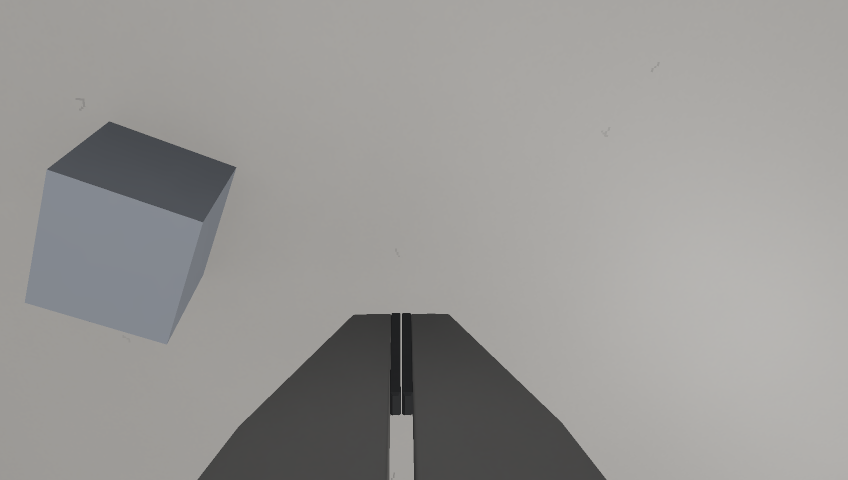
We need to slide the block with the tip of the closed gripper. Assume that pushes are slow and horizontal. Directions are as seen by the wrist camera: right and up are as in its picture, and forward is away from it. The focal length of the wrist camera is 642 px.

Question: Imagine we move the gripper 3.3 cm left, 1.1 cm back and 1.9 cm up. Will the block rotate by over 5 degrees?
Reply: Yes.
